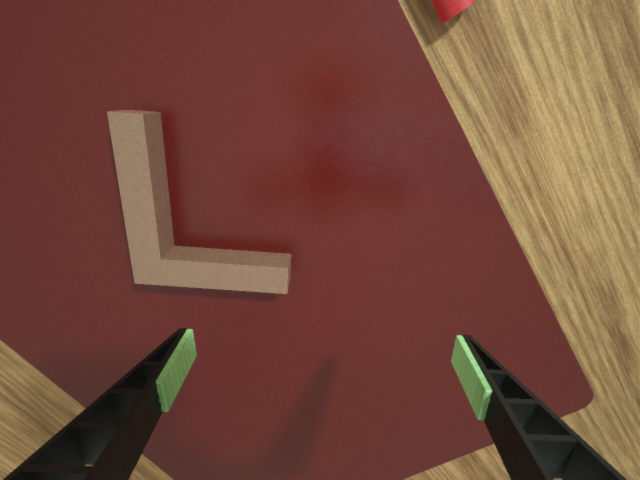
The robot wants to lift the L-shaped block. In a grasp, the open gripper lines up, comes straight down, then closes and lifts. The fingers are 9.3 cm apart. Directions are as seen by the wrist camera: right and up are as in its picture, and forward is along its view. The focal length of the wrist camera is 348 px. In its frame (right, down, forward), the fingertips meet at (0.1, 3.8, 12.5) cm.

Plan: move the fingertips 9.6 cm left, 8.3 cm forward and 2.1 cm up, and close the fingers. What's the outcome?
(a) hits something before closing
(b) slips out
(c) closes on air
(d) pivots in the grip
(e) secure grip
a
